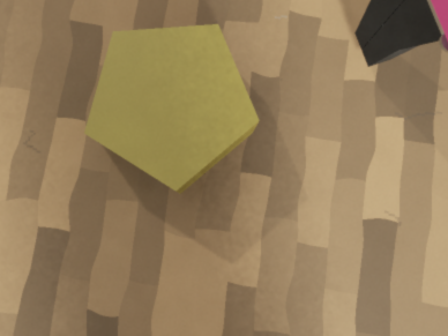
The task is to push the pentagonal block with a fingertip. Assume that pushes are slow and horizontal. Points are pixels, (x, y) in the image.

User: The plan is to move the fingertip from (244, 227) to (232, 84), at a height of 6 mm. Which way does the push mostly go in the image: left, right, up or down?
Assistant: up

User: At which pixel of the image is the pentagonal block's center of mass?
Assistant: (172, 107)

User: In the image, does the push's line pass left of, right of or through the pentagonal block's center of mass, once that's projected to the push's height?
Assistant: Right of it

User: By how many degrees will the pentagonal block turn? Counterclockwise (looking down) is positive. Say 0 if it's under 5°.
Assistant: 41
